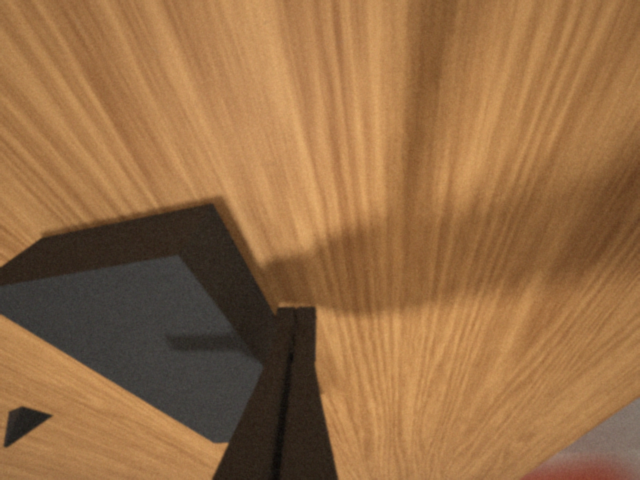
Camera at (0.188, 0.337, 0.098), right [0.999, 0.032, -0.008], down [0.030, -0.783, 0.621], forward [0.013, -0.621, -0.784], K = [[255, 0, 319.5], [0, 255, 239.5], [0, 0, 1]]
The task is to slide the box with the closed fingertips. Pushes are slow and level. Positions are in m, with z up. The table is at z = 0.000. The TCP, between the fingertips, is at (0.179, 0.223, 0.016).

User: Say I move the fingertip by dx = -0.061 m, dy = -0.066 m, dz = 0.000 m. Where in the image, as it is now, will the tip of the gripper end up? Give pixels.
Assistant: (210, 368)

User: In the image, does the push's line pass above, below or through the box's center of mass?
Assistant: Through it

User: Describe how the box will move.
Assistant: It slides along with almost no turn.

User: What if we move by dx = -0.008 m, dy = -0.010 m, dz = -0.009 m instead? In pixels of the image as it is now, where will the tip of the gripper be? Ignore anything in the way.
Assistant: (285, 308)

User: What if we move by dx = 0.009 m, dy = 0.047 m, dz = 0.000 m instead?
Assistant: (316, 244)

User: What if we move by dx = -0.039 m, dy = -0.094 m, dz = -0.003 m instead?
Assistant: (249, 382)

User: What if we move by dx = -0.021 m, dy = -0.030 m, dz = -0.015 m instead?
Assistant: (268, 319)

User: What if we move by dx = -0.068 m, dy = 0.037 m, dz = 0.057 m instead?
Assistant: (16, 404)
